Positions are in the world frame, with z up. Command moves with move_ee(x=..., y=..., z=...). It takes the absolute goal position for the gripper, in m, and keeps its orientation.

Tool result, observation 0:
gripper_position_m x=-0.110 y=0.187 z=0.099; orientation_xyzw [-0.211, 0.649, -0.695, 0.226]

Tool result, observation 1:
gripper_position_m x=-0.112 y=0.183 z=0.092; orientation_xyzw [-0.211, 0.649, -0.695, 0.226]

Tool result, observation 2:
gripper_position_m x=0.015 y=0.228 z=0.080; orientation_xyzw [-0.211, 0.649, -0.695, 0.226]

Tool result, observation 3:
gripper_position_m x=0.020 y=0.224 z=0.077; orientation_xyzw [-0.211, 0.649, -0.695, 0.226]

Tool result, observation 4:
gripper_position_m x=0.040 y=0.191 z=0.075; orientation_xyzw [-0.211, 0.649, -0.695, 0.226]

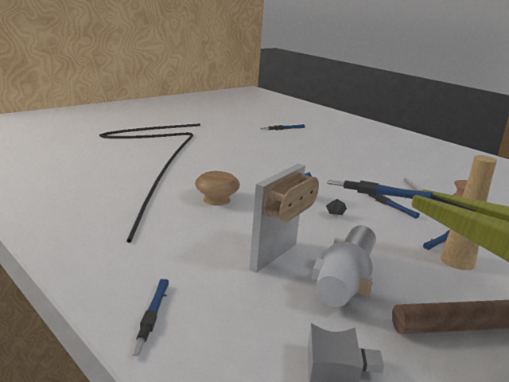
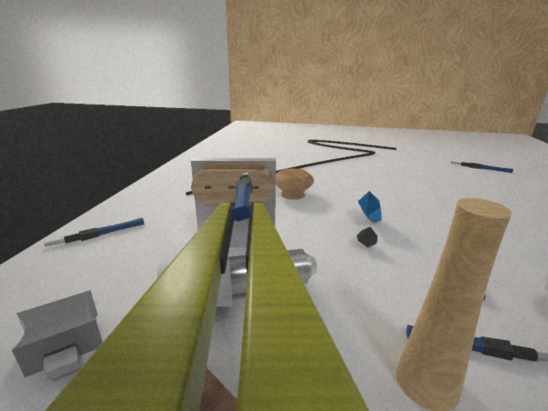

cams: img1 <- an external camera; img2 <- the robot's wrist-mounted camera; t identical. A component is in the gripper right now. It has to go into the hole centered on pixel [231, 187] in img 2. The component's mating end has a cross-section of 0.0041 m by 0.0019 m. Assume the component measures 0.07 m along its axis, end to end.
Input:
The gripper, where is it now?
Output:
x=0.040 y=0.191 z=0.075
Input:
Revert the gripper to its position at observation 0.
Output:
move_ee(x=-0.110, y=0.187, z=0.099)
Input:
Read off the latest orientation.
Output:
[-0.211, 0.649, -0.695, 0.226]
